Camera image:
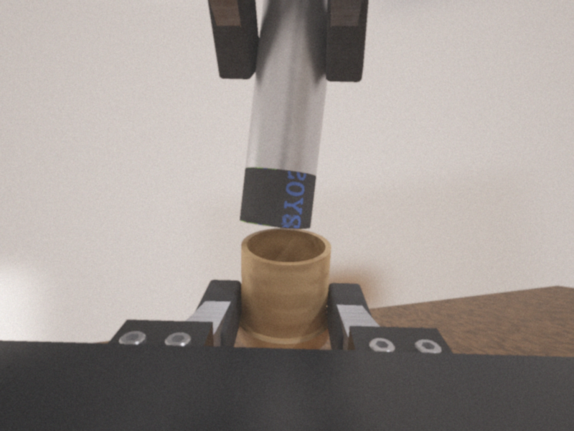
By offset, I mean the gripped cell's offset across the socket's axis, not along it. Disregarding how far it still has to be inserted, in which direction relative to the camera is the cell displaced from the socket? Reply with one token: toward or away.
away
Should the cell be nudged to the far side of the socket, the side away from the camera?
No
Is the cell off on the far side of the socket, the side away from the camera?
Yes
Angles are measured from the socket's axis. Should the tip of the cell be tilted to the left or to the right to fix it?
The tip should be tilted to the right.
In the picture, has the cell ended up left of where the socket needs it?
Yes
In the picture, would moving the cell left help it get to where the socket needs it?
No
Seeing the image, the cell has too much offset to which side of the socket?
The left
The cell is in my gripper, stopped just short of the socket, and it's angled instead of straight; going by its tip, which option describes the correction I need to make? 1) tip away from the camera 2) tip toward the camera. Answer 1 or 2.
1
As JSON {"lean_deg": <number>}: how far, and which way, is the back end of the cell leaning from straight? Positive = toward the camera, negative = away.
{"lean_deg": -17}
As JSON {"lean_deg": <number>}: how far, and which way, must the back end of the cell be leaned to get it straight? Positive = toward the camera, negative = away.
{"lean_deg": 17}
